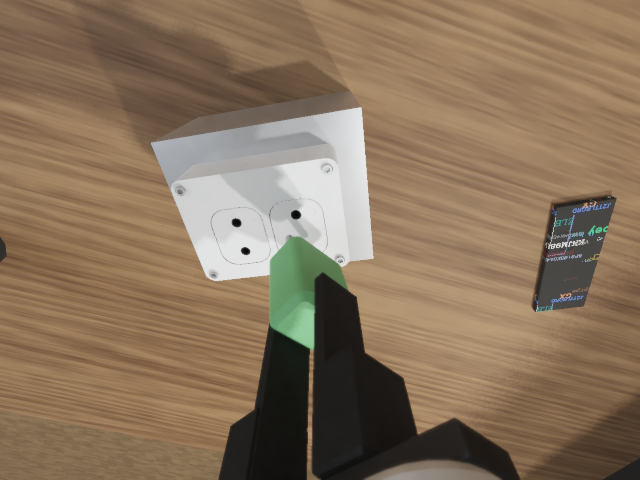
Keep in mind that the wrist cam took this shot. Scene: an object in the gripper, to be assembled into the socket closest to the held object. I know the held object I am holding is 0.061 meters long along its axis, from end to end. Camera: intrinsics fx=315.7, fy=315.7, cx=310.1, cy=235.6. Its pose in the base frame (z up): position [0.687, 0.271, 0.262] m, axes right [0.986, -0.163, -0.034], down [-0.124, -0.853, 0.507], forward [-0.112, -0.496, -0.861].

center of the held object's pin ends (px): x=302, y=247
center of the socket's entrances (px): x=299, y=229
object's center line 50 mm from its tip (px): x=313, y=311
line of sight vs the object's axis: 32 degrees
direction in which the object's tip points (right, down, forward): [-0.11, -0.49, 0.87]
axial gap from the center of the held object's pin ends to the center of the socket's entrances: 9 mm
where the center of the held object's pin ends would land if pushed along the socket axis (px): x=303, y=238
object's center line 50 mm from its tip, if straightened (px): x=296, y=313
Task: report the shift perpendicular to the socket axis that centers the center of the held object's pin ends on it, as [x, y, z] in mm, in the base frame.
[-1.6, 5.9, 0.0]
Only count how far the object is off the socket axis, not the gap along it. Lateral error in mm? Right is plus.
3 mm
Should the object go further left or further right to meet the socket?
left
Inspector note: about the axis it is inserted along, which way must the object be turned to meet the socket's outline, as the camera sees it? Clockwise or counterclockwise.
clockwise
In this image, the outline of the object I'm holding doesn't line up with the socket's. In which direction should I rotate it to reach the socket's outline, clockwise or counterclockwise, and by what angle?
Clockwise, 39°.
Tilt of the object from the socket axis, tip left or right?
left
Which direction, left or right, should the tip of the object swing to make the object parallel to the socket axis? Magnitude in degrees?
right, 8 degrees
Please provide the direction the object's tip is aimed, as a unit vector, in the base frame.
[-0.15, 0.00, -0.99]
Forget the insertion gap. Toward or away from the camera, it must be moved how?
Toward the camera
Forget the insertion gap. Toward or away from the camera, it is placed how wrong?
Too far away from the camera
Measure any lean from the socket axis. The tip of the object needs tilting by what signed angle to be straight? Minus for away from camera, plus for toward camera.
+2°
